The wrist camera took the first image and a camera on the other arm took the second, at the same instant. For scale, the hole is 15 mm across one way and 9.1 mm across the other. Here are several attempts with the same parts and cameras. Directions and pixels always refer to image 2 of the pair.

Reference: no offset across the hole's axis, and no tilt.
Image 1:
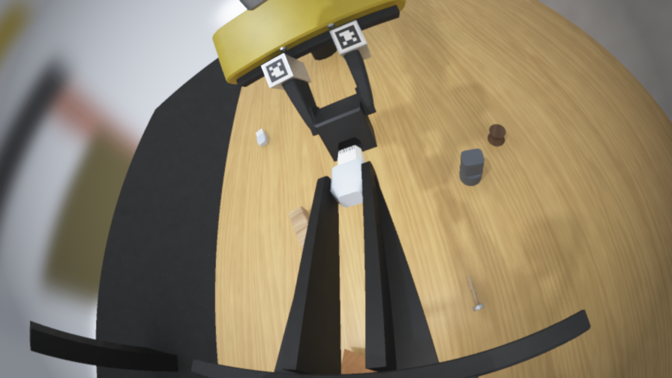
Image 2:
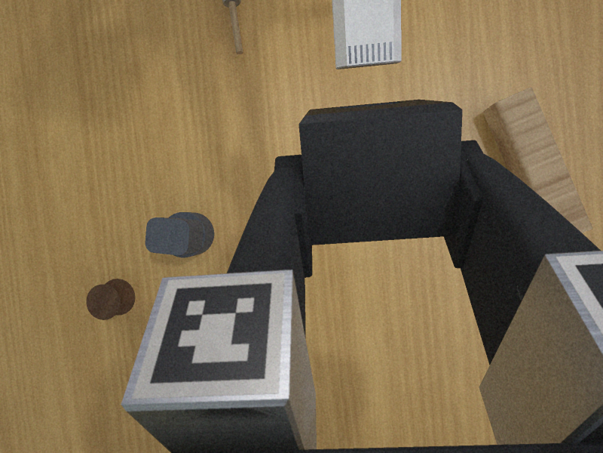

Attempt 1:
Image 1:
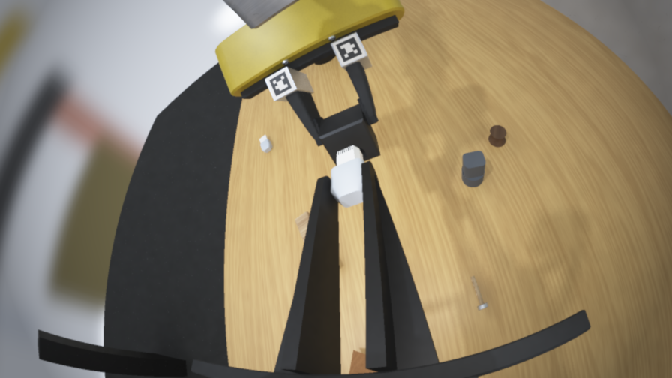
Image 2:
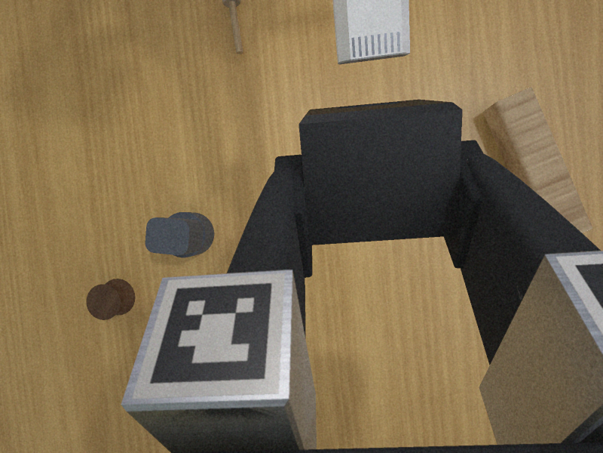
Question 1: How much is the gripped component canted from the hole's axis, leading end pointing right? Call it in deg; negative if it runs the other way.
1.5
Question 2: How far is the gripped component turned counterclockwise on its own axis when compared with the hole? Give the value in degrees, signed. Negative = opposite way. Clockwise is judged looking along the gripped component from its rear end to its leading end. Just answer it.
0.5
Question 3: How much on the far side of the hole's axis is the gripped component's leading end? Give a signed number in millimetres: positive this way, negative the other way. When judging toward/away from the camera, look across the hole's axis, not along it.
-8

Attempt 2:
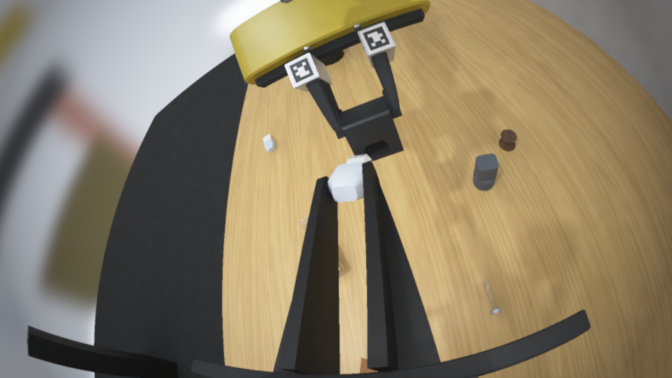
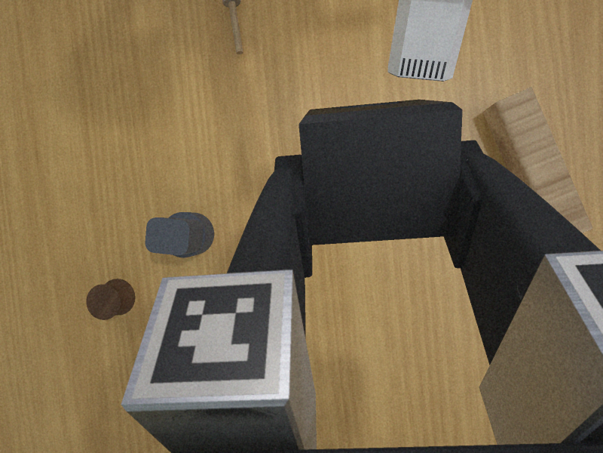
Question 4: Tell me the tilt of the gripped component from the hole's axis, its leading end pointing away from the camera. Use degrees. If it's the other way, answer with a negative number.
13.8
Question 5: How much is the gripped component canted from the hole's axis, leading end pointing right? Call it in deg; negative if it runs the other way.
-11.1
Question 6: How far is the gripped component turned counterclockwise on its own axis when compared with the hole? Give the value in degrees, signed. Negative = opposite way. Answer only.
-7.7
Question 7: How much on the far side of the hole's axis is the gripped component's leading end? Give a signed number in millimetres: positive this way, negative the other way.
3
